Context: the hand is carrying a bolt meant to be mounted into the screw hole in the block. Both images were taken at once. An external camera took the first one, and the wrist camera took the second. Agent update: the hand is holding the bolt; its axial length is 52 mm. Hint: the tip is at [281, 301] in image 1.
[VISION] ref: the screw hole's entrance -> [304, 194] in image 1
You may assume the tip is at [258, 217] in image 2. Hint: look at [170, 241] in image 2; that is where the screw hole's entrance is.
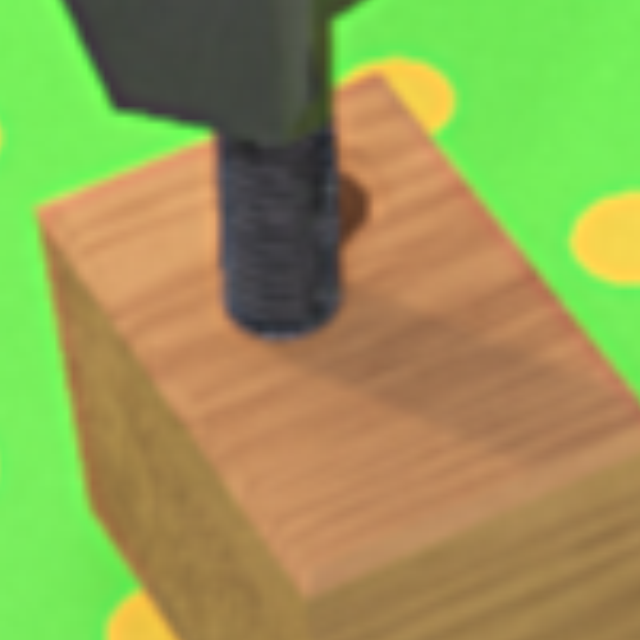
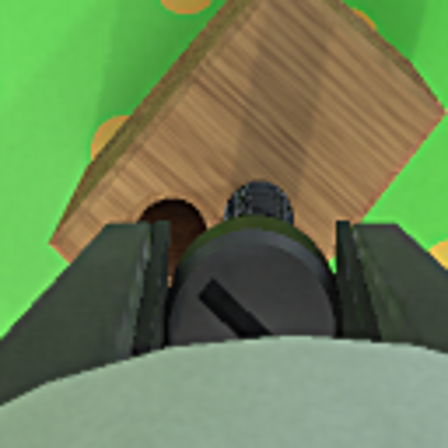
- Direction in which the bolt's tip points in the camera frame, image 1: [-0.05, 0.73, 0.68]
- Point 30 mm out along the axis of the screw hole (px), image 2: [155, 317]
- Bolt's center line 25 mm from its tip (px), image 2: [256, 263]
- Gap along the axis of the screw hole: 0.5 mm
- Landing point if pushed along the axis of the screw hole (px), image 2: [258, 216]
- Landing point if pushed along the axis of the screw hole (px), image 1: [282, 305]
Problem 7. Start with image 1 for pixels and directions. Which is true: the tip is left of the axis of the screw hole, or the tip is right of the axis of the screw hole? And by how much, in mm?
3.6 mm left
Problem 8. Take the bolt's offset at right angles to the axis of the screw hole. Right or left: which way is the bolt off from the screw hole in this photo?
It's off to the left.
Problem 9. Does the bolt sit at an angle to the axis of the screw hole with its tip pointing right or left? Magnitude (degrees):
4° left
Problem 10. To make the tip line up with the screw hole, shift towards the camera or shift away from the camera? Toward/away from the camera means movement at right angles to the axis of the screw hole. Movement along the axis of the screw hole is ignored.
Away
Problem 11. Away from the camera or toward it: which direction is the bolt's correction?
Away from the camera.
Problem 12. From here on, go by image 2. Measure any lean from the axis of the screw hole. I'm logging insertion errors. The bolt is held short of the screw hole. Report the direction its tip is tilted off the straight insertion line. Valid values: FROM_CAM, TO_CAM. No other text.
FROM_CAM
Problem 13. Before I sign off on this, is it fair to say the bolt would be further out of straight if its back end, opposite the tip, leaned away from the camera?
No
